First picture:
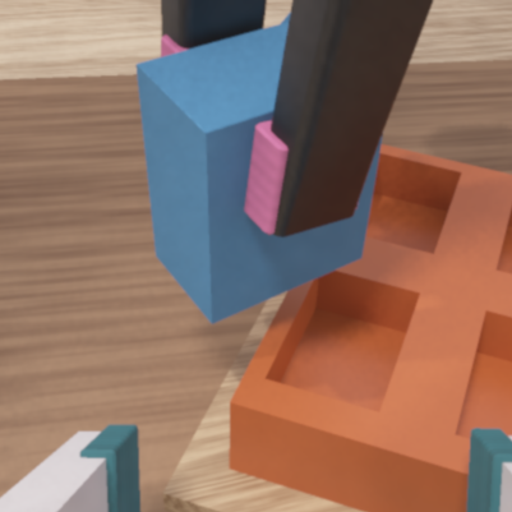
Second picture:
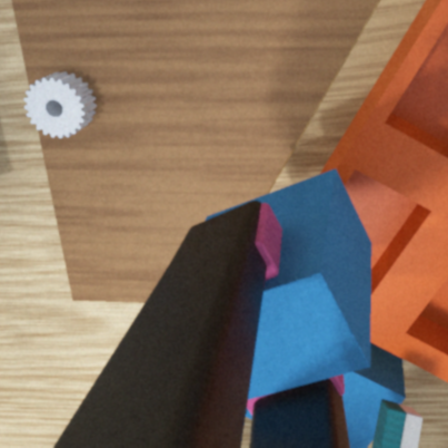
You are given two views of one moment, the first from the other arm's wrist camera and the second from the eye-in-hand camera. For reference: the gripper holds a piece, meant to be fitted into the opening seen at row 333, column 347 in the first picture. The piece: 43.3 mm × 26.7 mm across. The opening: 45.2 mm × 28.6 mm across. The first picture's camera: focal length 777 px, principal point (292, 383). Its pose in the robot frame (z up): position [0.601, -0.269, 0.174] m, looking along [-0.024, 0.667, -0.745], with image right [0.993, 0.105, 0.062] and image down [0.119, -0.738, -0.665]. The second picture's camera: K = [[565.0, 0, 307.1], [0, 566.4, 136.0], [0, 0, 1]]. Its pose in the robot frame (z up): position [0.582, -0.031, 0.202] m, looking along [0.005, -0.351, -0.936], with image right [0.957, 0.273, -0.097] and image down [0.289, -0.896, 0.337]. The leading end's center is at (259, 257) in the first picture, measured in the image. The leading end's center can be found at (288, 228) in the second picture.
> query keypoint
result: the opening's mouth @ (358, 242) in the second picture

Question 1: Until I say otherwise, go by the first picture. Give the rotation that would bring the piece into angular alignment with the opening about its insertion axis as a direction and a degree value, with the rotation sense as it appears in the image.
anticlockwise 37 deg

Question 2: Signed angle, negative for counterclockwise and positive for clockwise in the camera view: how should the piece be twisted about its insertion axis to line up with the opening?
-37°
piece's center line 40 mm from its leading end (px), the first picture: (264, 112)
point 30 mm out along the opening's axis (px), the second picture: (356, 296)
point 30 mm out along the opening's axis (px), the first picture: (362, 239)
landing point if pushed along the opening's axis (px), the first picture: (258, 305)
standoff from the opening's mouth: 16 mm
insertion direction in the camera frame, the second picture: [0.10, -0.34, 0.94]
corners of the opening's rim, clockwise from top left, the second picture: (355, 169), (431, 211), (360, 309), (289, 272)
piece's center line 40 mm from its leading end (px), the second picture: (265, 317)

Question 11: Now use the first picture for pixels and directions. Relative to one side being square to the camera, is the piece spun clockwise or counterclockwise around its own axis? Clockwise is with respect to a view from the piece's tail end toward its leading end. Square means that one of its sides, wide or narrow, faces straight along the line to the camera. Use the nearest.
counterclockwise
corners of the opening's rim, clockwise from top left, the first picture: (320, 266), (420, 293), (379, 412), (264, 378)
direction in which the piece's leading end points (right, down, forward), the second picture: [0.11, -0.38, 0.92]

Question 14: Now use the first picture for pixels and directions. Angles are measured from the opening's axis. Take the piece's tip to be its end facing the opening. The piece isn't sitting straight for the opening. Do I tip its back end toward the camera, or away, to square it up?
Away

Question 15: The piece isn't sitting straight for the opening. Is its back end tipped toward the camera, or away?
Toward
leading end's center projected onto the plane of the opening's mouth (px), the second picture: (294, 205)

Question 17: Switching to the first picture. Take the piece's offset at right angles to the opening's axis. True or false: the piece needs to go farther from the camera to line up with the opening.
False

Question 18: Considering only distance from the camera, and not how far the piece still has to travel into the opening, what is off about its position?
It is too far from the camera
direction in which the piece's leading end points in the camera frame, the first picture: [-0.06, 0.63, 0.78]
